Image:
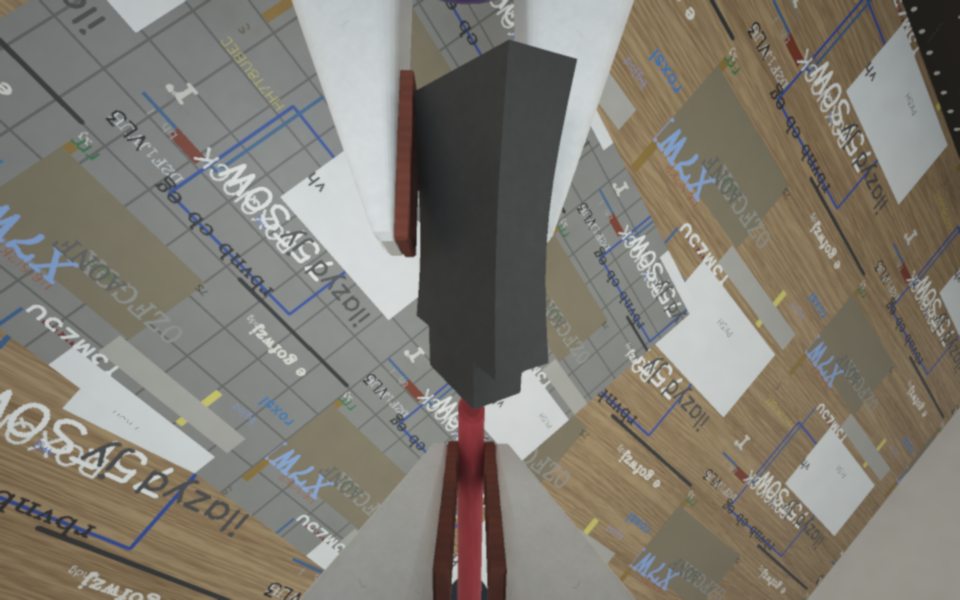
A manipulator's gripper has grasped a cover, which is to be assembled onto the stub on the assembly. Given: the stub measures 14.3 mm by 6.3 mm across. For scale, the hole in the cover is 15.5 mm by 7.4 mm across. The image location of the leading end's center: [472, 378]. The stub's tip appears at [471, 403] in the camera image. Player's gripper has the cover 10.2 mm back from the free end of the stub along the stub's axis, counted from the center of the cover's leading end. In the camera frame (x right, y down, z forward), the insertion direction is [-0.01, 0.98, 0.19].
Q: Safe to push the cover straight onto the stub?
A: Not yet. Swing the cover's tail end 7° away from the viewer, pivoting on its leading end. Turn it 29° clockwise, as seen from its tail end. Shift the cover 8.6 mm away from the viewer. Then slide it straight on.
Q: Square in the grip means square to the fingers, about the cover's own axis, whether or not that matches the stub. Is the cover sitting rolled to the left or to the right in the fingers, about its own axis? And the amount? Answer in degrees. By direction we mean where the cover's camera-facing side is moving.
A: Right, 29°
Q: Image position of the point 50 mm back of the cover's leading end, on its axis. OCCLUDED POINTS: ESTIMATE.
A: [476, 101]
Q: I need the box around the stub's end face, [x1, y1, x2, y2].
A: [462, 391, 481, 417]
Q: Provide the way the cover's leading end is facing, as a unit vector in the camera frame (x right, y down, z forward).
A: [-0.02, 0.95, 0.32]
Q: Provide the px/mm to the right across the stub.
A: 4.3
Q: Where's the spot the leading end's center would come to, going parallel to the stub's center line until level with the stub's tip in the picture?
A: [471, 423]
